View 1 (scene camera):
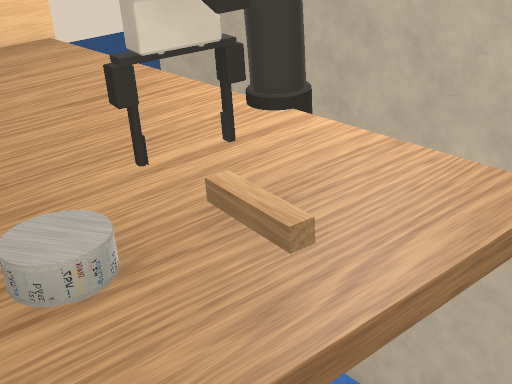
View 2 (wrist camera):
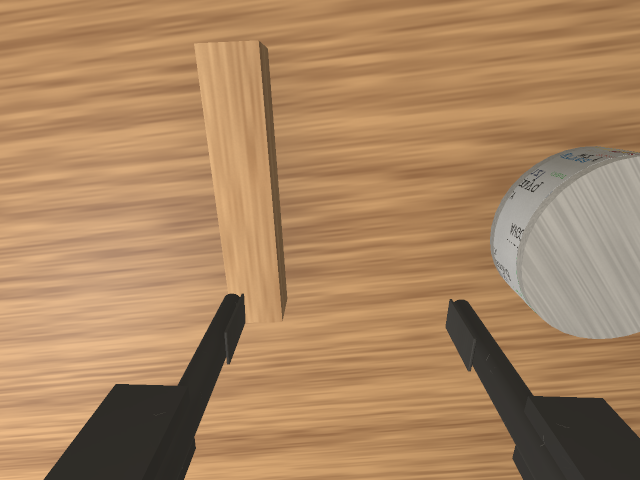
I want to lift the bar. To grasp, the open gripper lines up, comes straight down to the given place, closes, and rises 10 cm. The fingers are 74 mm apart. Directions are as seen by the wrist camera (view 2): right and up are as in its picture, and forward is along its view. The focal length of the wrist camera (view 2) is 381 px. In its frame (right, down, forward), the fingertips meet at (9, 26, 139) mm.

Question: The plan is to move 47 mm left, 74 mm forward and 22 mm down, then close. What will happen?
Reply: The fingers miss it, and close on air.
